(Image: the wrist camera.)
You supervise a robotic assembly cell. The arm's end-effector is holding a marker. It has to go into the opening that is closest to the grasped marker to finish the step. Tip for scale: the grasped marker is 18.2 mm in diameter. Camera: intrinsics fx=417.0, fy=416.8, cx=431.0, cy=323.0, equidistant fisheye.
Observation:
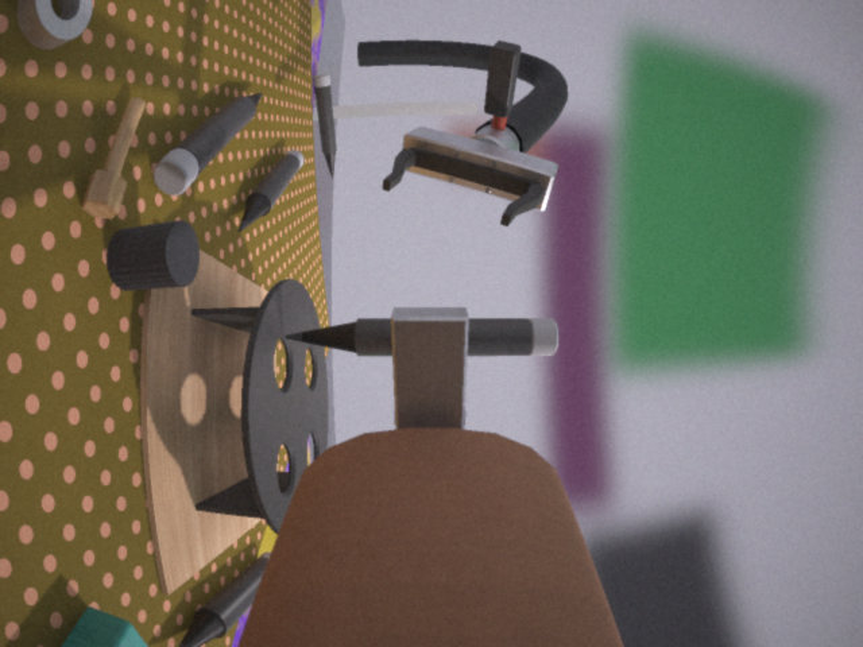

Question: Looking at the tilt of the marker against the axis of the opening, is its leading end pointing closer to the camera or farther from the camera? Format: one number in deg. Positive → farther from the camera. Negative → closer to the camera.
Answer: 1
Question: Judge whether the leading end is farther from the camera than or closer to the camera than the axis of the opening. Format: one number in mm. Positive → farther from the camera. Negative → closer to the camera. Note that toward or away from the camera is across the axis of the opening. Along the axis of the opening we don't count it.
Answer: -2
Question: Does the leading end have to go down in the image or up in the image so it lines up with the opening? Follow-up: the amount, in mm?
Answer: down, 14 mm
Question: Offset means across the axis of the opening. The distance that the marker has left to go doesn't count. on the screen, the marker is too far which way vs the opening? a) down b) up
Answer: b
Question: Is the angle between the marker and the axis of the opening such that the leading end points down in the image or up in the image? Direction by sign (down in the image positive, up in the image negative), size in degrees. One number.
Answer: -1
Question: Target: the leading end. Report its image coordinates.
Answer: (286, 336)
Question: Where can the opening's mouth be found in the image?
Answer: (284, 364)
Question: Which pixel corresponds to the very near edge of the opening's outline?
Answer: (275, 364)
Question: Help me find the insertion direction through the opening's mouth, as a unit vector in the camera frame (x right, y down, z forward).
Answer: [-1.00, 0.02, -0.02]
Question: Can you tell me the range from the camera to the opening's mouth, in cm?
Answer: 21.3 cm
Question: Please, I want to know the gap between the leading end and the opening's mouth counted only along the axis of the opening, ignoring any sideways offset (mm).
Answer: 2 mm
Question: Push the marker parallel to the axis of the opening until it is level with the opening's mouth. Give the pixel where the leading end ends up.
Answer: (282, 336)
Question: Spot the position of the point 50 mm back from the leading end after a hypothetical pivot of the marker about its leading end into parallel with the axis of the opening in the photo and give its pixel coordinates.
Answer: (385, 335)
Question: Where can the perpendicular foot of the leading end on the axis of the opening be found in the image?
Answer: (287, 364)
